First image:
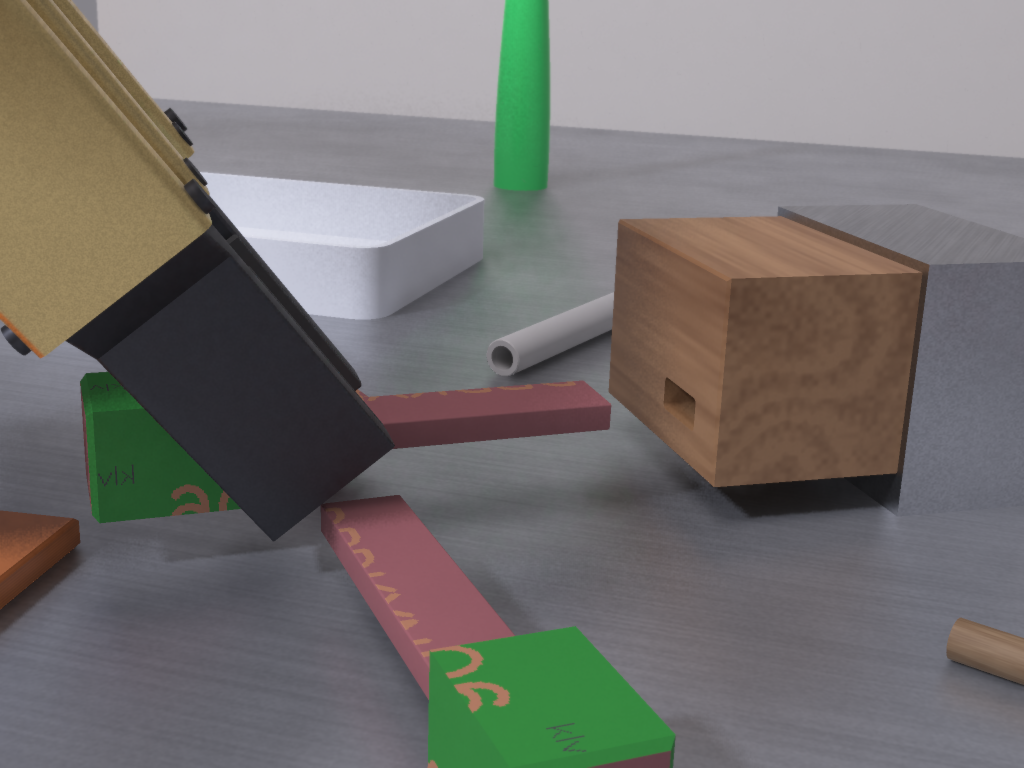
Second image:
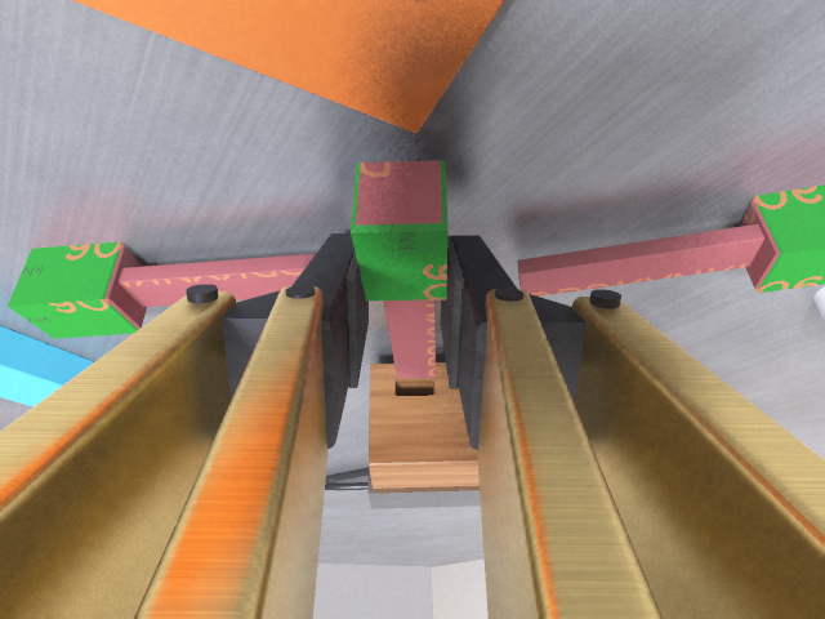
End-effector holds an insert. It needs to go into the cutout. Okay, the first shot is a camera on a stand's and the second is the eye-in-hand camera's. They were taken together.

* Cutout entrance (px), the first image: x=679, y=403
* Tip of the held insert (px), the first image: x=595, y=404
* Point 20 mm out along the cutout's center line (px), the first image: x=572, y=409
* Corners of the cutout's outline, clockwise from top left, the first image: x=665, y=375, x=695, y=399, x=693, y=432, x=663, y=407
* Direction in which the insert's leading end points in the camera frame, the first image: [0.94, -0.07, 0.33]
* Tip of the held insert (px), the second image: x=416, y=371
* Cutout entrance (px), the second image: x=414, y=387
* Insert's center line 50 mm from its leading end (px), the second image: x=408, y=290
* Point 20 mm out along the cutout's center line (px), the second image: x=416, y=364
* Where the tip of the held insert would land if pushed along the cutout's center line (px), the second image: x=414, y=389
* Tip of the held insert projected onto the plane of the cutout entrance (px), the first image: x=679, y=399
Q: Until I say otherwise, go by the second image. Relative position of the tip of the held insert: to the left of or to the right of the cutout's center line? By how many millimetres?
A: 0 mm
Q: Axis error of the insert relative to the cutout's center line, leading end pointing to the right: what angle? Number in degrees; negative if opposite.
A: 4
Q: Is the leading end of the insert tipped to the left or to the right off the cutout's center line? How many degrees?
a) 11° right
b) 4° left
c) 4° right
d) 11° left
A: c
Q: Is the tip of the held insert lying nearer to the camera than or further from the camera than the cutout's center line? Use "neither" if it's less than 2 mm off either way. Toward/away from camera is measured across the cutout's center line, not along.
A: neither
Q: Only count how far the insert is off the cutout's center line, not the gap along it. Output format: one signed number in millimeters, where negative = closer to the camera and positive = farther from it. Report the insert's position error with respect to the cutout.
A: -1
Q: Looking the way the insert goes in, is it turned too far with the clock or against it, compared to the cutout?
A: With it
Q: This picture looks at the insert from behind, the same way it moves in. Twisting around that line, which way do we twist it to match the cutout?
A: Counterclockwise.
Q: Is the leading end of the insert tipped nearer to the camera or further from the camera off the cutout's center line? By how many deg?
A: 0°
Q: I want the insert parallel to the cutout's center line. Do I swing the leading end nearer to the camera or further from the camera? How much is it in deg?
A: 0°
